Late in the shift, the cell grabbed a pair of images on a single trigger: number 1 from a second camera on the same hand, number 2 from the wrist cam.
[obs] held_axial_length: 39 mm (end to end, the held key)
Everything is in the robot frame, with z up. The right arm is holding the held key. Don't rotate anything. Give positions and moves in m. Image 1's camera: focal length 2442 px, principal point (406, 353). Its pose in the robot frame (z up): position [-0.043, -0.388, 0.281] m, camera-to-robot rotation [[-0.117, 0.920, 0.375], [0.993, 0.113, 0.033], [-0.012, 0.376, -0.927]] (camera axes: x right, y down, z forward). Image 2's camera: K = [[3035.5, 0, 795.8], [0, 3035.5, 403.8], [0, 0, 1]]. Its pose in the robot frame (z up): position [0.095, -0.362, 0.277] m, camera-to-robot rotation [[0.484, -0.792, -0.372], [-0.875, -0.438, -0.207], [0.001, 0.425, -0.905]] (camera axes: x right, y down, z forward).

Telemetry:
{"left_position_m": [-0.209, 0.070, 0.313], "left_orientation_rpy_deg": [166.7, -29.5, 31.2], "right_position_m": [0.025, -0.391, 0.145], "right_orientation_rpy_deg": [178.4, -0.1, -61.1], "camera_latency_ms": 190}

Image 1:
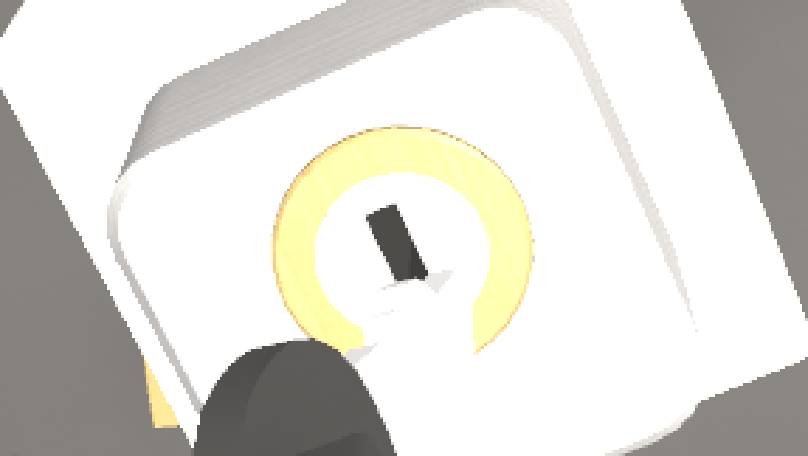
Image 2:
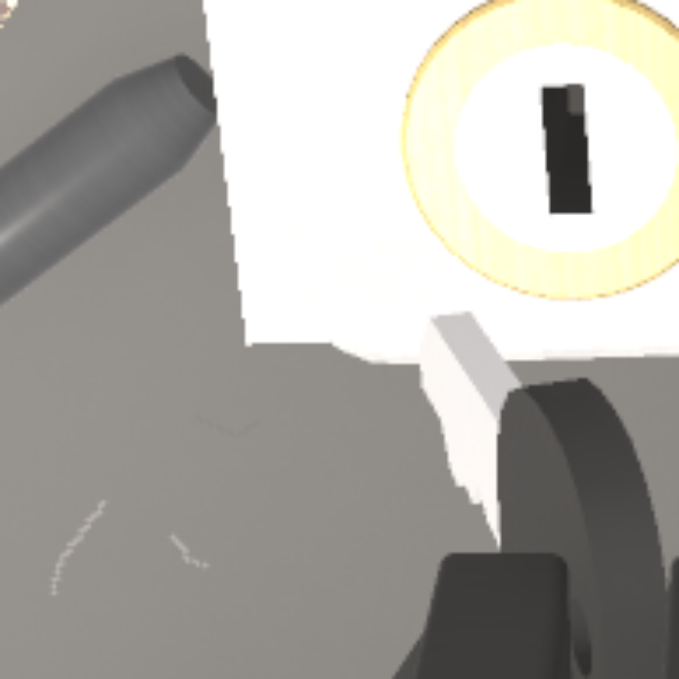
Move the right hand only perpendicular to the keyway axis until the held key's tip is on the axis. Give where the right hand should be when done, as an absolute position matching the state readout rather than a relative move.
[0.032, -0.394, 0.145]
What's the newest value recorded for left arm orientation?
[166.7, -29.5, 31.2]
